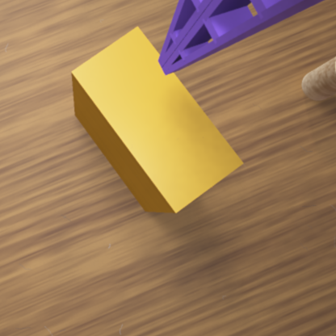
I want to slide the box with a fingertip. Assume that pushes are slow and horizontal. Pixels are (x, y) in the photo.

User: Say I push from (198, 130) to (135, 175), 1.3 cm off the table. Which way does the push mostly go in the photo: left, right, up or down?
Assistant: left

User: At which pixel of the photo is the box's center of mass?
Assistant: (142, 134)

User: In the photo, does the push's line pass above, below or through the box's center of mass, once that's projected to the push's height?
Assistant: Below it

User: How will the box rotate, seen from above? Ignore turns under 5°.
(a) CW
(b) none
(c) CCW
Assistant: a
